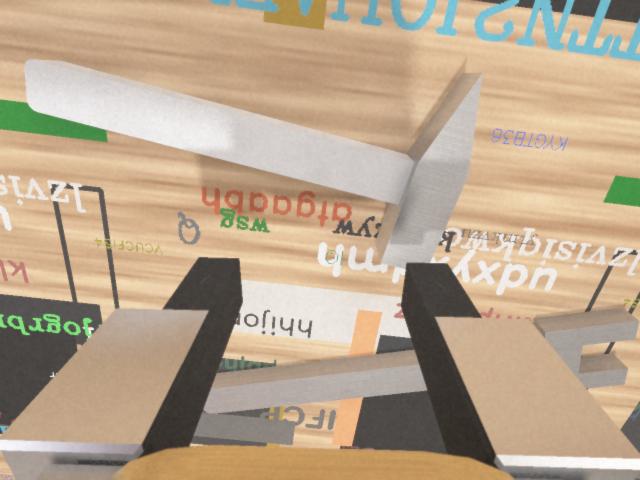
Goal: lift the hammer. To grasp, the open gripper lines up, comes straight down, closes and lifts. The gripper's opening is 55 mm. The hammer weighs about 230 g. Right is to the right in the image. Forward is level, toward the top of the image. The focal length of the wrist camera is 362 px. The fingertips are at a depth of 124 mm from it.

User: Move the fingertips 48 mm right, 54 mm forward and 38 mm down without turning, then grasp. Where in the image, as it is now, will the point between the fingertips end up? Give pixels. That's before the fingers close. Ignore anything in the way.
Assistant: (452, 104)

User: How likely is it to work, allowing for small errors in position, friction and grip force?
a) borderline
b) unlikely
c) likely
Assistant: c
